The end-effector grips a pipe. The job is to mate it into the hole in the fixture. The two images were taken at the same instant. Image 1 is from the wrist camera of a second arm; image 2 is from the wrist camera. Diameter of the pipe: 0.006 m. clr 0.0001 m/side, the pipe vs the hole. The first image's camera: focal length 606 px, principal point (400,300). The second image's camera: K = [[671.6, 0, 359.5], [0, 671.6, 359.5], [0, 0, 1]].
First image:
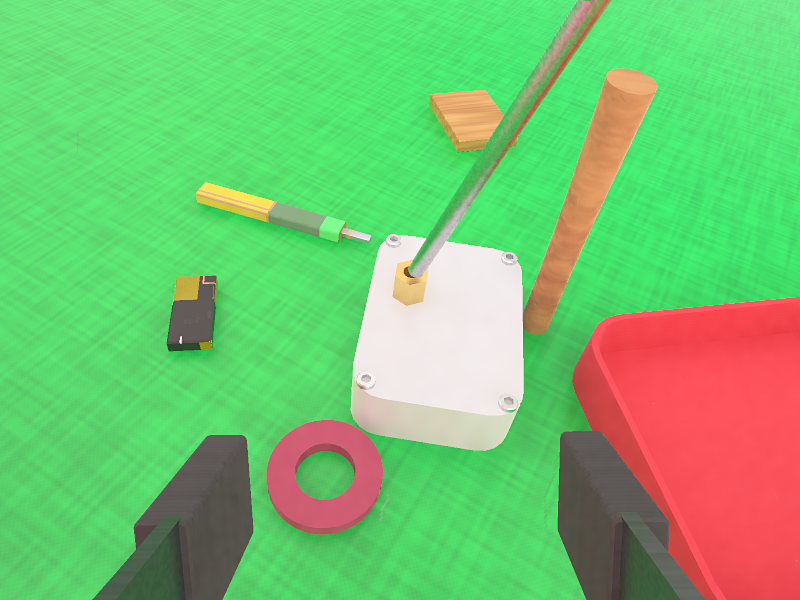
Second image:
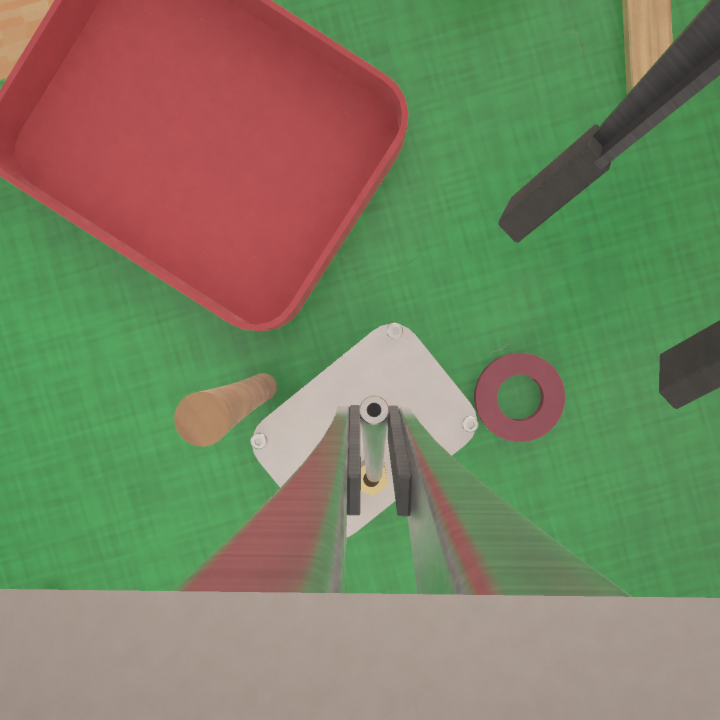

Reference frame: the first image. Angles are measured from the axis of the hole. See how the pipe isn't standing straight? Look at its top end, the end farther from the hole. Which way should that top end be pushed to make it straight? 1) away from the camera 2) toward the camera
1
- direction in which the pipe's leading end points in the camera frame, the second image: [0.02, 0.27, 0.96]
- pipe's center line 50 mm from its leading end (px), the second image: (374,456)
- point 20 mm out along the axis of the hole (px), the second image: (371,491)
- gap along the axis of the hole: 4 mm
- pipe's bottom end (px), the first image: (415,270)
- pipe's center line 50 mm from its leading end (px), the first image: (472,184)
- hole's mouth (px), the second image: (371,479)
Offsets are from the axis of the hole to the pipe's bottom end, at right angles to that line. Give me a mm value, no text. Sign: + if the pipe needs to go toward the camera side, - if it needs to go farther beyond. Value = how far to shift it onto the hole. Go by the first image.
-2
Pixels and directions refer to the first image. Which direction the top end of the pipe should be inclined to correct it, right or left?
It should be inclined to the left.
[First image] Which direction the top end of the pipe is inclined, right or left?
It is inclined to the right.
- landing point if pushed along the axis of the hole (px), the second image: (374,472)
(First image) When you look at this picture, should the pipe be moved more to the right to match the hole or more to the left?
left
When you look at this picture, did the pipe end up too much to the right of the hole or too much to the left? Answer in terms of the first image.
right
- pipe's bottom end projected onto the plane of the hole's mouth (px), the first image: (414,277)
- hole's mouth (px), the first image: (411,271)
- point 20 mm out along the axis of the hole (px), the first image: (418,231)
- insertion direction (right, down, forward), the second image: [0.01, -0.04, 1.00]
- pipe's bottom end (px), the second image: (374,474)
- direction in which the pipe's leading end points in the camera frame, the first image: [-0.31, 0.46, 0.83]
